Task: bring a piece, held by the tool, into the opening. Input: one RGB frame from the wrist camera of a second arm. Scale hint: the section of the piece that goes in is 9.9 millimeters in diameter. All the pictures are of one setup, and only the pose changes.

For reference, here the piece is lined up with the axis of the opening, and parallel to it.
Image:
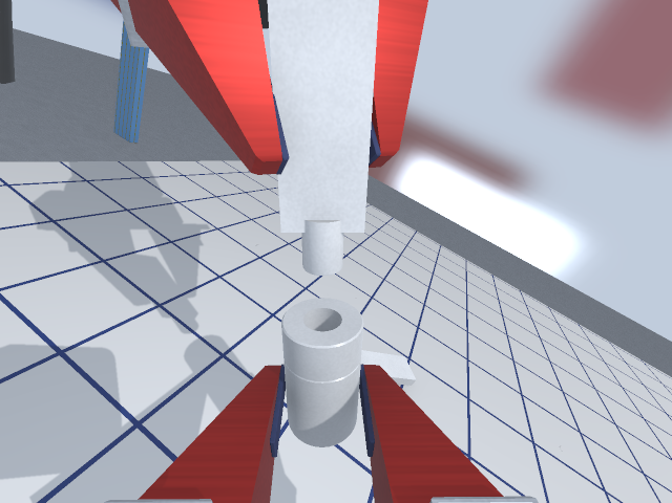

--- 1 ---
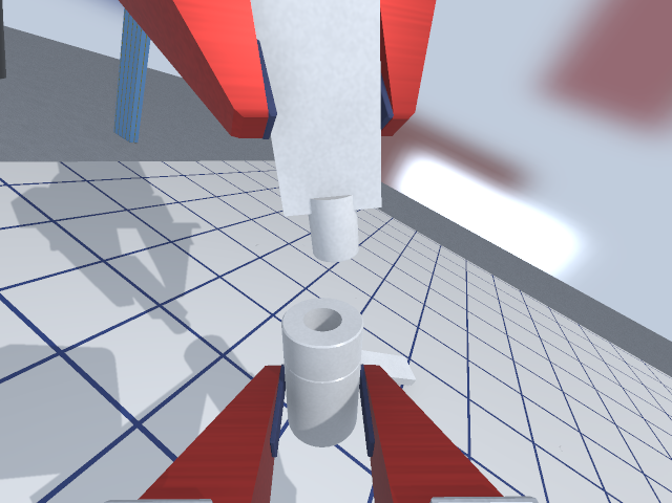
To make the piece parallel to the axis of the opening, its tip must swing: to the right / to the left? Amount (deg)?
6° left
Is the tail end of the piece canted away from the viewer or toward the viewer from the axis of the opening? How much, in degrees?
3° toward
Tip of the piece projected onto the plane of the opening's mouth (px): [334, 336]
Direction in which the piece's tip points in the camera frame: [0.09, 0.88, 0.46]

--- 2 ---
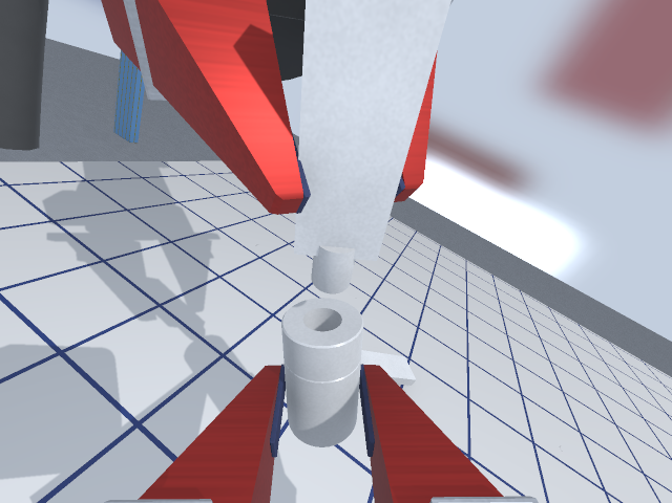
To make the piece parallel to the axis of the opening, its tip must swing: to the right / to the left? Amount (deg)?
6° right
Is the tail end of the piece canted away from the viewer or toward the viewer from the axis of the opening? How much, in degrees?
16° toward
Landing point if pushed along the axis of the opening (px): [330, 318]
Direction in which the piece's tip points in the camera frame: [-0.11, 0.76, 0.64]

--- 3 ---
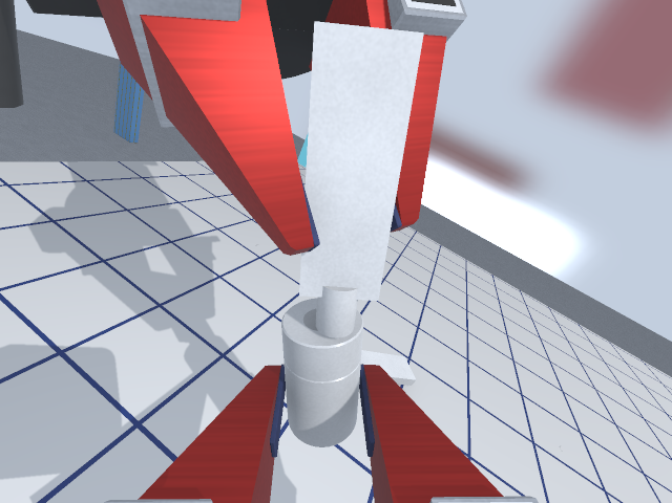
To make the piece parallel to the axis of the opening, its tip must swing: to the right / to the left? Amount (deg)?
4° right
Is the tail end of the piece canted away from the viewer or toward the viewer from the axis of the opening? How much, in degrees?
3° away
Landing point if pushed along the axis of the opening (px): [334, 328]
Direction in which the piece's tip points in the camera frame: [-0.08, 0.92, 0.37]

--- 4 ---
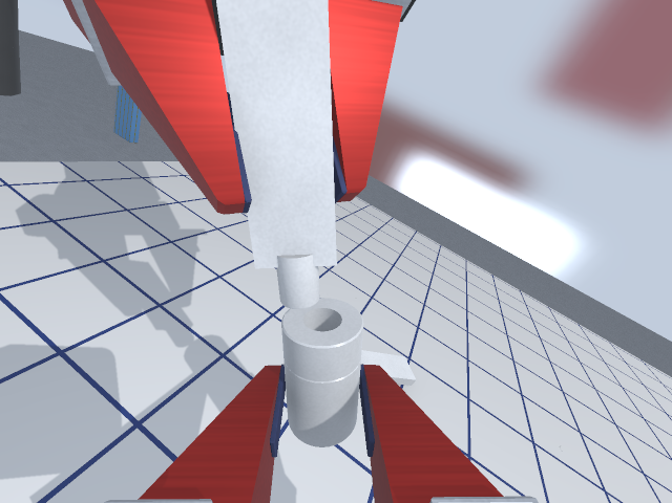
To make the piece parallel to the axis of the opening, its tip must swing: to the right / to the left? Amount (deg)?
3° left
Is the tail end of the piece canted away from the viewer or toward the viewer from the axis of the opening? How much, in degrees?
3° away
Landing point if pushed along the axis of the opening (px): [301, 325]
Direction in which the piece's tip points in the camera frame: [0.04, 0.93, 0.37]

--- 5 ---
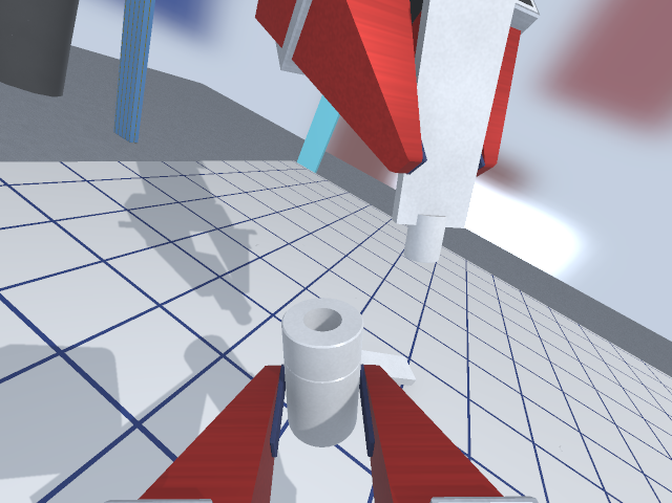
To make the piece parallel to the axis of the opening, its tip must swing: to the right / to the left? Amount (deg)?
3° right
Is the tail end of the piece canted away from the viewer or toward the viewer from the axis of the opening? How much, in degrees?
6° away
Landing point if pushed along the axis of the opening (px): [415, 294]
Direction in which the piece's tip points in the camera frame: [-0.07, 0.94, 0.32]

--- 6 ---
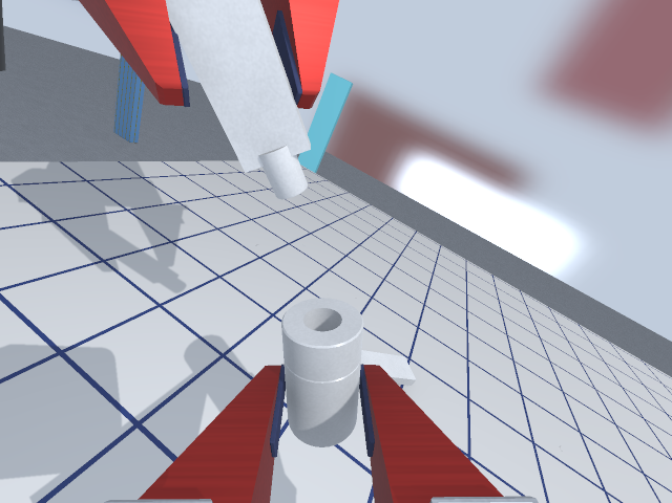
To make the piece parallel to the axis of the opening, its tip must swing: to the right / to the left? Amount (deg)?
19° left
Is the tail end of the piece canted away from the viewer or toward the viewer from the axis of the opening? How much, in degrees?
9° toward
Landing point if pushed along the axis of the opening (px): [295, 281]
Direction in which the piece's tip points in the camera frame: [0.32, 0.78, 0.54]

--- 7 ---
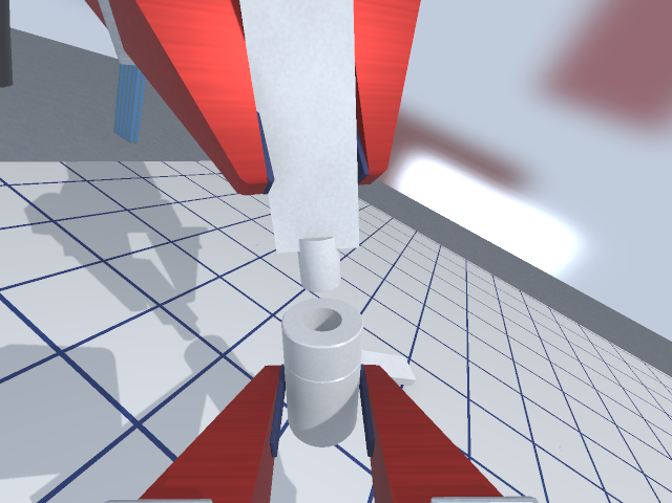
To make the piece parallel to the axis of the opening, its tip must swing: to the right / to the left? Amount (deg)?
4° left
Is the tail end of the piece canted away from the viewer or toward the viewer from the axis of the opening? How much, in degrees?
1° away
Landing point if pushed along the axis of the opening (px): [321, 322]
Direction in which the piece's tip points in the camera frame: [0.07, 0.91, 0.41]
